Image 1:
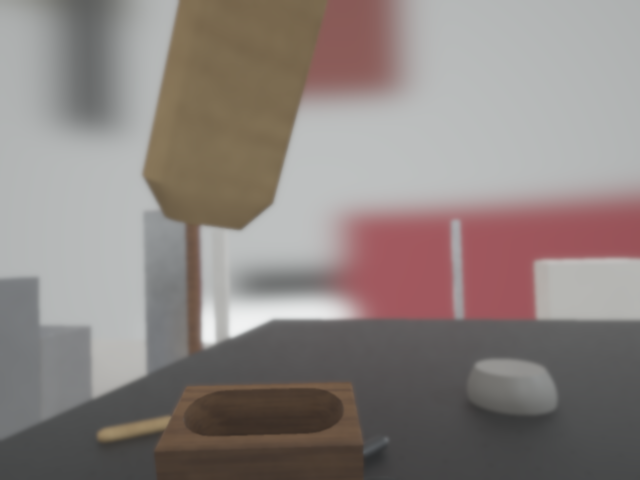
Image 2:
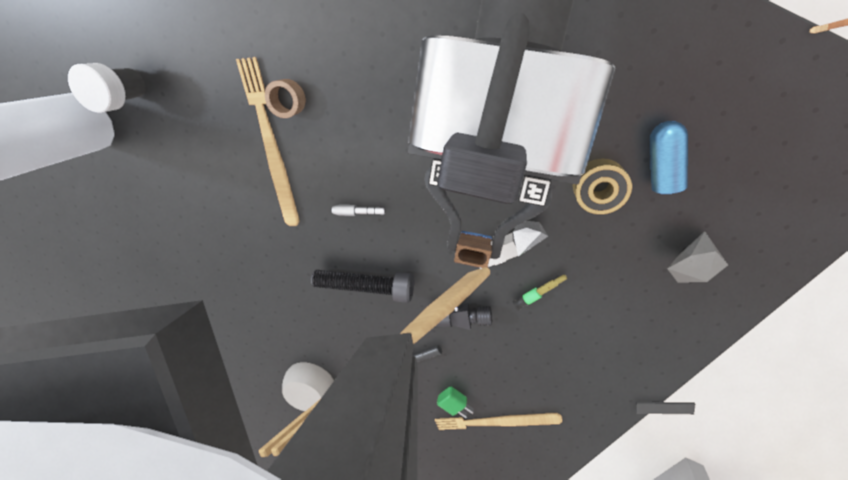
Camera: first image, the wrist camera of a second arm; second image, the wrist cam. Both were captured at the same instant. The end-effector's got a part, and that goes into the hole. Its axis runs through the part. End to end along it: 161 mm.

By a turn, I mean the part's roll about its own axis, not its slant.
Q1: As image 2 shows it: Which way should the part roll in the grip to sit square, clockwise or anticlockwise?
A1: clockwise
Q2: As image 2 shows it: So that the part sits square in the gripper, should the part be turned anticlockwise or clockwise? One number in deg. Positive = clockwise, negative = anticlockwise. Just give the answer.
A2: 18
